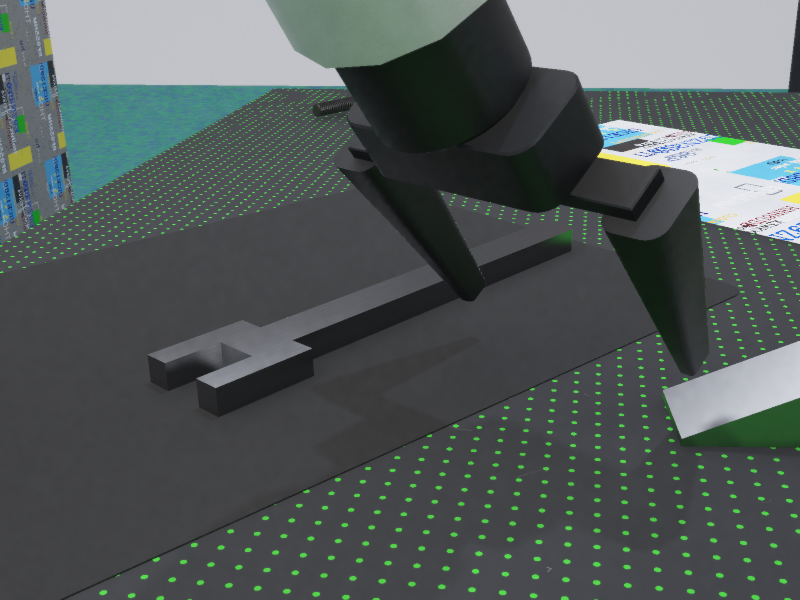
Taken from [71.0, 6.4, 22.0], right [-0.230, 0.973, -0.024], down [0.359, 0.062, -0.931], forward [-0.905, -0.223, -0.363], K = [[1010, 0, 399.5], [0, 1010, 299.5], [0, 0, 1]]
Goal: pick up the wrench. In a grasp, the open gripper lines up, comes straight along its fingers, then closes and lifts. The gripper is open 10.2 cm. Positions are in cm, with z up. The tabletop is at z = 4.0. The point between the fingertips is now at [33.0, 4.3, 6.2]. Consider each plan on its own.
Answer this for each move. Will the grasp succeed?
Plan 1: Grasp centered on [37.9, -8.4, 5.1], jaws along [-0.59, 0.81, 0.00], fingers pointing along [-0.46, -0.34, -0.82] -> No.
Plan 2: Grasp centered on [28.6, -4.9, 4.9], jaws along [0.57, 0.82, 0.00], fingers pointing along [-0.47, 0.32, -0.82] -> Yes.
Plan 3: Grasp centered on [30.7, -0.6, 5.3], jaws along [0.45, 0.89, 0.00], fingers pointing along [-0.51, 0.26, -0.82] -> No.
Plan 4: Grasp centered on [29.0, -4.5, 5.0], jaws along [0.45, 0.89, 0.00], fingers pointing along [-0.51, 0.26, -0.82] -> Yes.
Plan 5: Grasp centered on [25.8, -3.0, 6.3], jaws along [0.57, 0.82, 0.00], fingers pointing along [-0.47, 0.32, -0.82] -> No.
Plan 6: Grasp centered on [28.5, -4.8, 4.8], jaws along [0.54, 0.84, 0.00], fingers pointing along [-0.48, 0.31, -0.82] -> Yes.
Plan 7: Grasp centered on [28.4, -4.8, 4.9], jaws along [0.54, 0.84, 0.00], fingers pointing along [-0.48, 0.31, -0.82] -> Yes.
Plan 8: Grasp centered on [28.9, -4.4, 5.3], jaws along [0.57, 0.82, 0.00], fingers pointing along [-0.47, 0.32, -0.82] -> Yes.
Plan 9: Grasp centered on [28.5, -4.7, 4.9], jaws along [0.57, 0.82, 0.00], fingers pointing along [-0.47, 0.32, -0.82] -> Yes.
